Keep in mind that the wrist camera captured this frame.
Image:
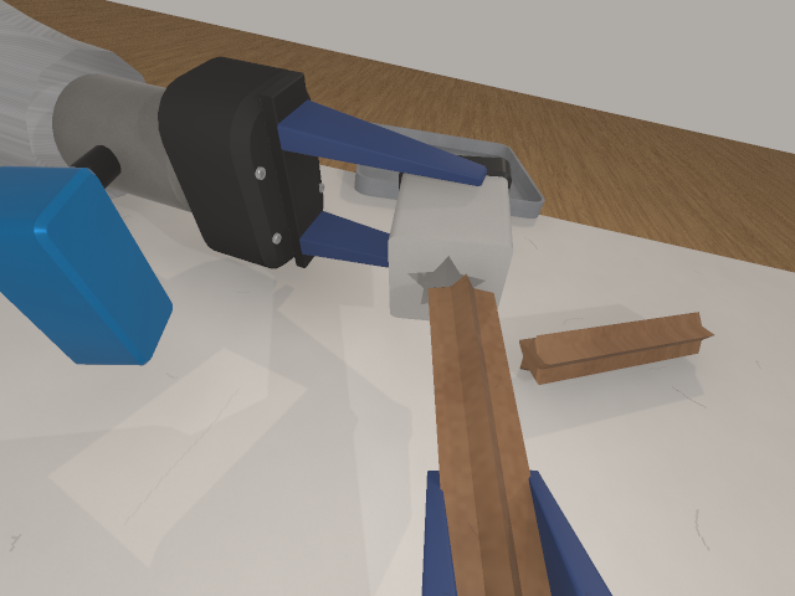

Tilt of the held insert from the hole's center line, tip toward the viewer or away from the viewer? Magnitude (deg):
Toward, 0.9°
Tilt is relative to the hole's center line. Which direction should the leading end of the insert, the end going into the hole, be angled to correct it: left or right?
right
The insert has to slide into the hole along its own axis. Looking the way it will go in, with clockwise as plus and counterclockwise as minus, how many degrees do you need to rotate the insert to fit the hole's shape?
-5.8°
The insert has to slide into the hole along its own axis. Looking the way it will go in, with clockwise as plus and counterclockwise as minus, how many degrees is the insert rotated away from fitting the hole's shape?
+5.8°
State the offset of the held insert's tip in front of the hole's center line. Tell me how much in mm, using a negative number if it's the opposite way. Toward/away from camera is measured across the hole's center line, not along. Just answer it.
-1
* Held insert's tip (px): [458, 295]
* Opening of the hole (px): [445, 285]
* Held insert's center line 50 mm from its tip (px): [475, 431]
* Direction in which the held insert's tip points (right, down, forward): [0.00, -0.76, 0.65]
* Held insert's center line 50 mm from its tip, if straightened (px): [452, 429]
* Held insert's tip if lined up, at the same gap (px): [444, 293]
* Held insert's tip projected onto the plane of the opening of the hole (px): [458, 287]
